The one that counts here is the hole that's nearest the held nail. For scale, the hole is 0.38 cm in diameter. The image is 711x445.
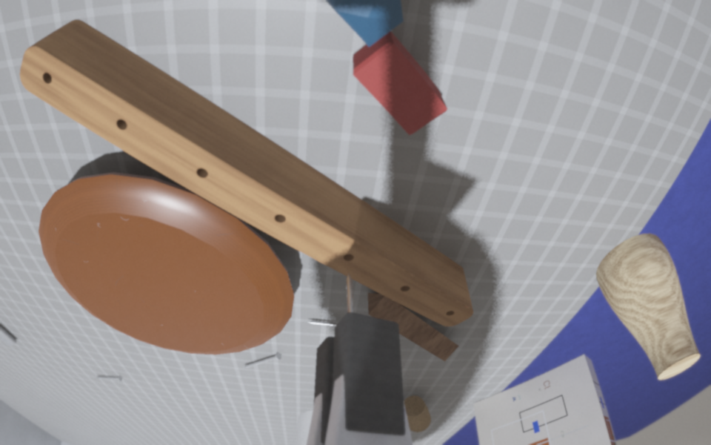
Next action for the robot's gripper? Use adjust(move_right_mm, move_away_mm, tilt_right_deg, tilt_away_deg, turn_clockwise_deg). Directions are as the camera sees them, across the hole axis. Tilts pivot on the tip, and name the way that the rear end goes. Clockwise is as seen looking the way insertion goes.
adjust(0.0, -1.5, -2, 5, 0)
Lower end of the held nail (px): (348, 273)
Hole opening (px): (348, 257)
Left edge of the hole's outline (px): (343, 257)
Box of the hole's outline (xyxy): [343, 253, 353, 260]
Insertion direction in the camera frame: [-0.01, -0.69, 0.72]
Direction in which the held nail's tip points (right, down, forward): [-0.05, -0.63, 0.78]
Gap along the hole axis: 6.1 mm
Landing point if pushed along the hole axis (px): (348, 260)
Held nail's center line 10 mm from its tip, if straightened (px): (348, 297)
